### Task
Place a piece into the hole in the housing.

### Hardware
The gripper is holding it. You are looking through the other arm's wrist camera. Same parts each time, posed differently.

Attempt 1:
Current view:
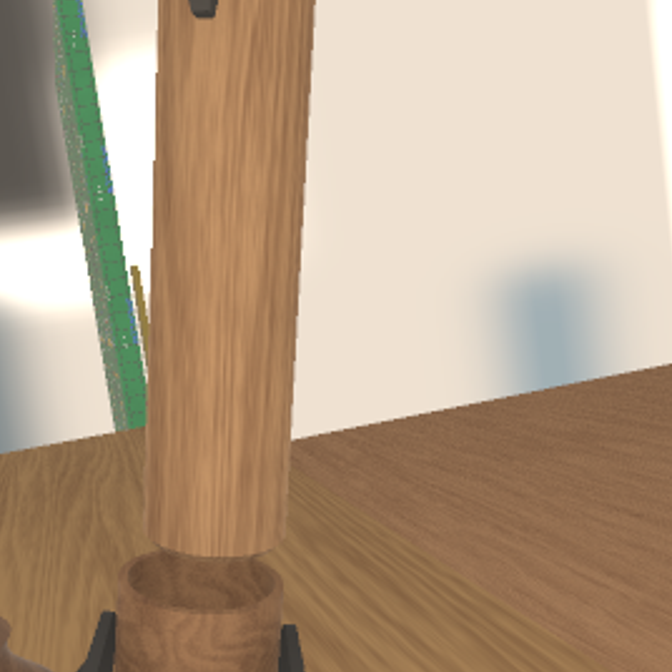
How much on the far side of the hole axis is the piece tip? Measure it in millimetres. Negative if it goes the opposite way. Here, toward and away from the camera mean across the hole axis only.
5.4

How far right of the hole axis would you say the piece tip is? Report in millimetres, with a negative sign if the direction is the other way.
2.1

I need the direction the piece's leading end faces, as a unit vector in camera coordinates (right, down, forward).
[-0.04, 0.99, 0.14]

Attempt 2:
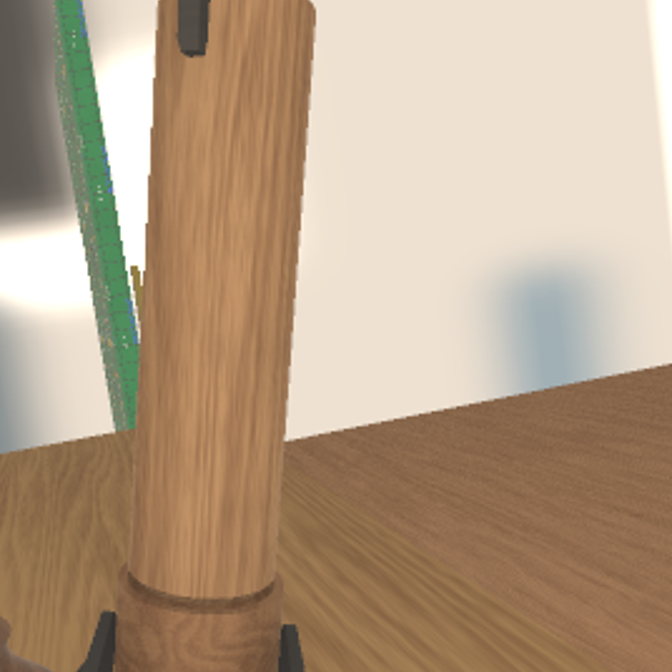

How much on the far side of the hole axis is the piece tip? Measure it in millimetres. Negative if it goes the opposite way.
0.0

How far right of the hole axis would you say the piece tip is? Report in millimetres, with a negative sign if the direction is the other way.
0.0

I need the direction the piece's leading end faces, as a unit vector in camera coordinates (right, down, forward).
[-0.06, 0.99, 0.10]

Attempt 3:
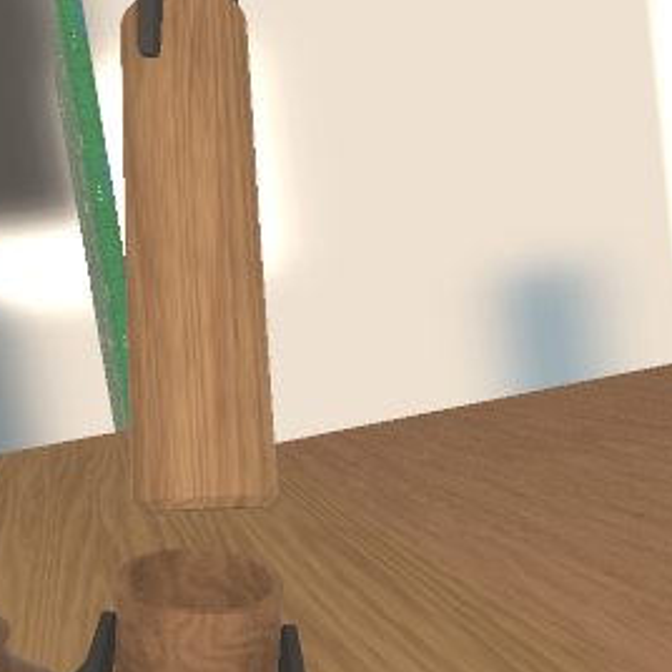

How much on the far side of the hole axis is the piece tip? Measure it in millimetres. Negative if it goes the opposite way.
0.0

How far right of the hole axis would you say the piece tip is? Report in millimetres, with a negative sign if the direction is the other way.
0.0

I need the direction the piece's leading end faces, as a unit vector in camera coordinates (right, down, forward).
[0.04, 0.97, -0.22]

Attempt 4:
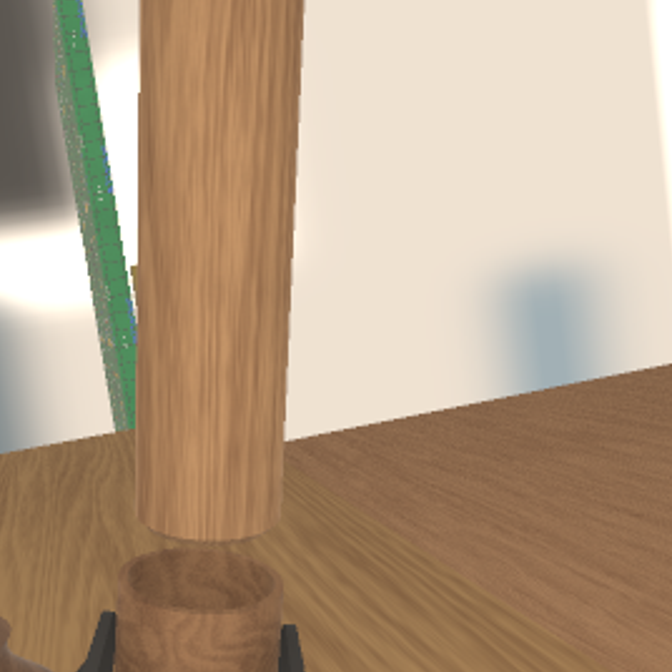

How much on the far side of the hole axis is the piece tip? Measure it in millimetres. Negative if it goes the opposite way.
2.0

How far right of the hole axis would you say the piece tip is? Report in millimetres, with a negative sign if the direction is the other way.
0.6

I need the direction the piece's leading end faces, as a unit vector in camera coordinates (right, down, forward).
[-0.03, 0.98, 0.17]

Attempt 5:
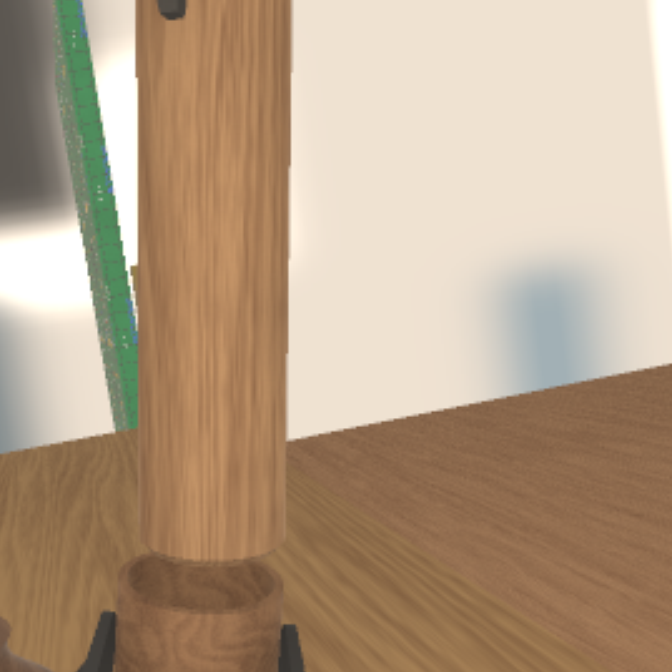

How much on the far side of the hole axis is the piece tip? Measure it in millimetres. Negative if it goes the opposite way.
0.9

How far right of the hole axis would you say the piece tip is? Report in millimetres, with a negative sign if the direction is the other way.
1.7

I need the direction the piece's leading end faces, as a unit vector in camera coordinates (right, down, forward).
[0.00, 1.00, 0.09]

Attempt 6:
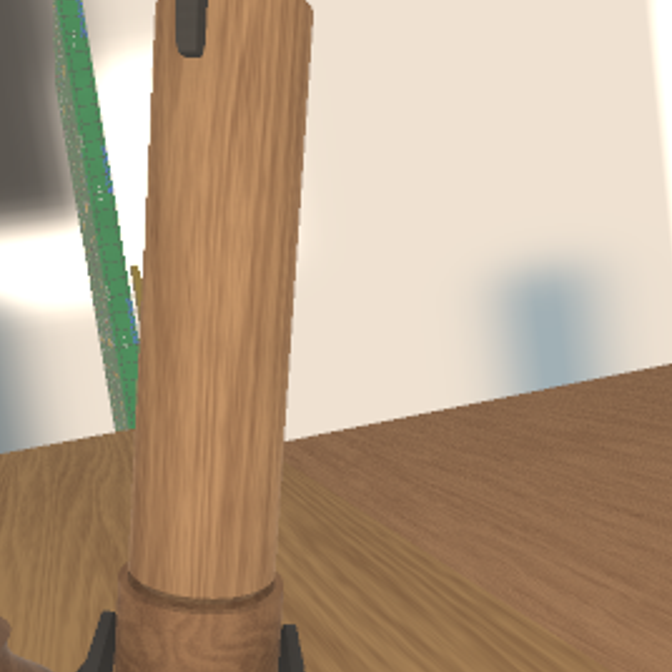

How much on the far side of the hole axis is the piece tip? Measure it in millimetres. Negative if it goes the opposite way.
0.0

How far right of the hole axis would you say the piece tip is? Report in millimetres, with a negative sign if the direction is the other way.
0.0

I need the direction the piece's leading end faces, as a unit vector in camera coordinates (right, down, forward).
[-0.06, 0.99, 0.10]

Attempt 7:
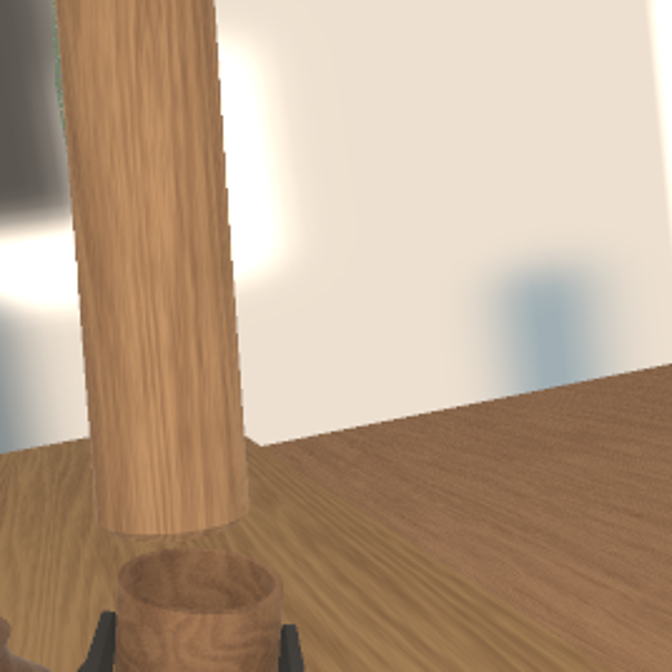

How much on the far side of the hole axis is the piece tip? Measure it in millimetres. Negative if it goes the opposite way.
-5.0

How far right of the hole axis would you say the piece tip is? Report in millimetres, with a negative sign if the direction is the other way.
-5.9

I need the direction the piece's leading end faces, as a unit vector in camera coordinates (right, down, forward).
[0.07, 1.00, 0.05]

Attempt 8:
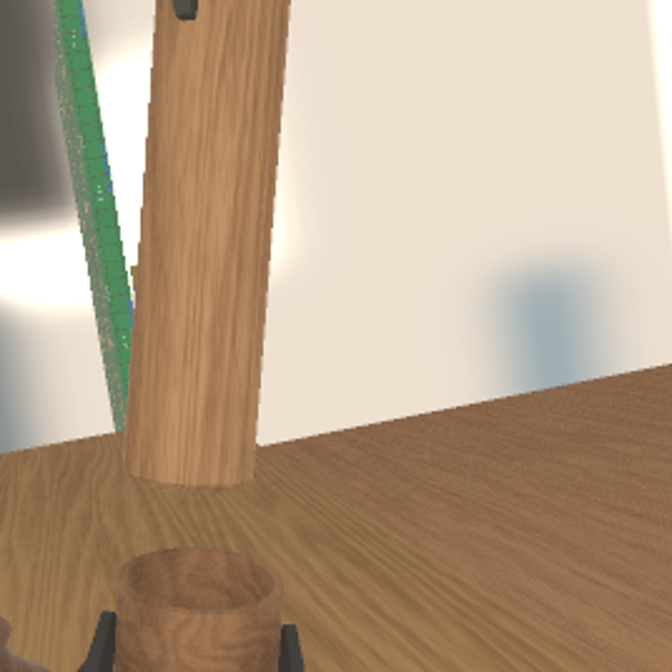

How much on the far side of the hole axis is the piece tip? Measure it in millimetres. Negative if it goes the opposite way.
18.4

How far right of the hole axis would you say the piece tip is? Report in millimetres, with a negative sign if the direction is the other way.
-4.1

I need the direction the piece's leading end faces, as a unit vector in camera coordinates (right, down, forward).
[-0.08, 1.00, 0.04]
